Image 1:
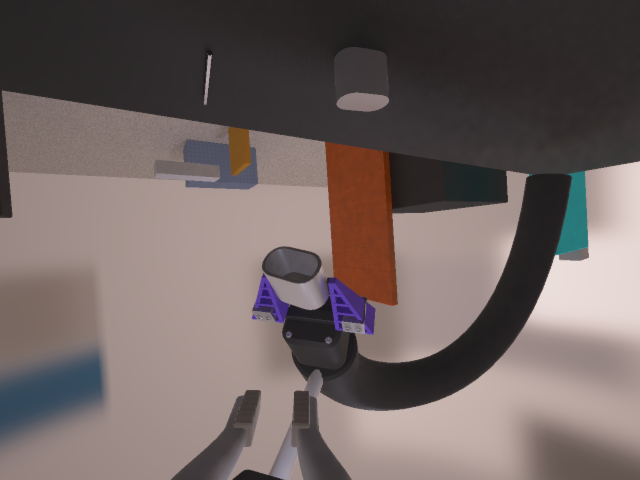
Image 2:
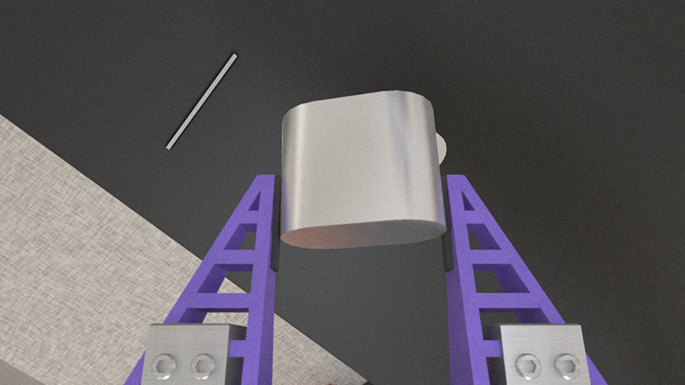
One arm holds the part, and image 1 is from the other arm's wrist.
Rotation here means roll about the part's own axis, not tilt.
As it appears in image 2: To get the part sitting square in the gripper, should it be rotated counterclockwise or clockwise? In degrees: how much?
clockwise, 13 degrees
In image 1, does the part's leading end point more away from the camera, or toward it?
toward
